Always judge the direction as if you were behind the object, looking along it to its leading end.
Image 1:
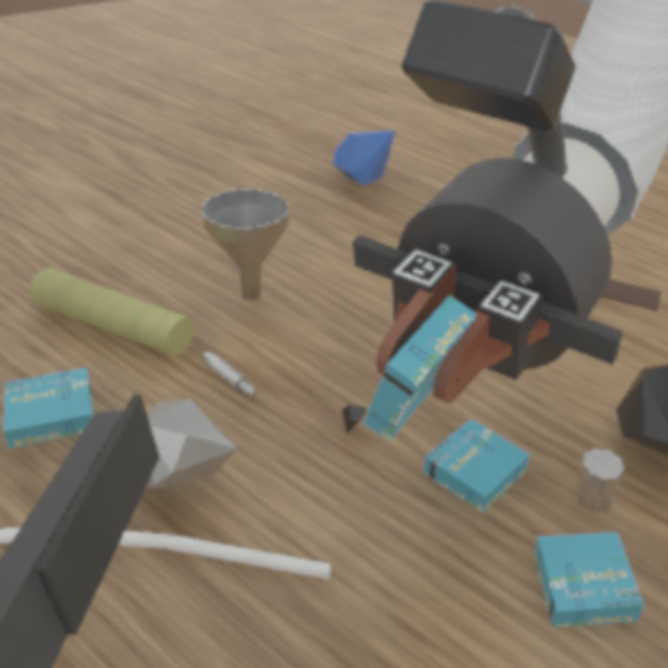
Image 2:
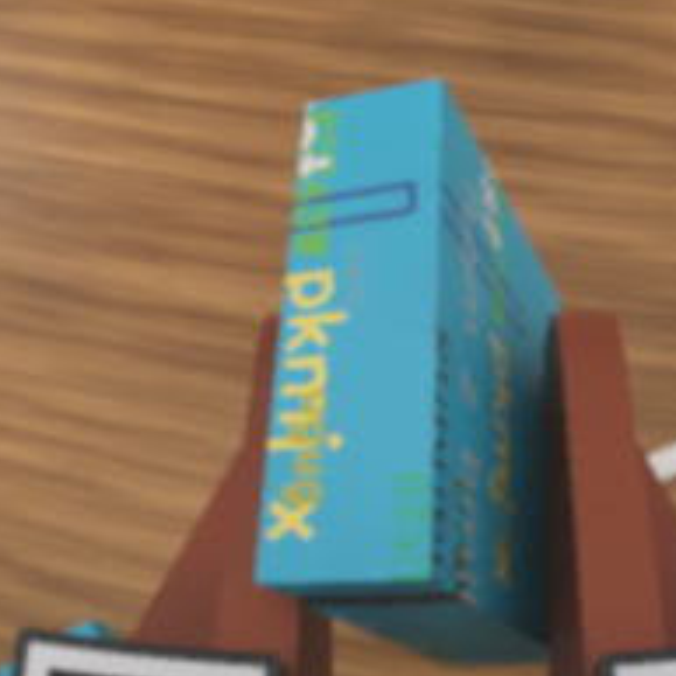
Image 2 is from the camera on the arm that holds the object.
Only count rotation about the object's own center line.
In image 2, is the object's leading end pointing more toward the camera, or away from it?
Away
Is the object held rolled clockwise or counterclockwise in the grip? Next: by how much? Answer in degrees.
Counterclockwise, 19°
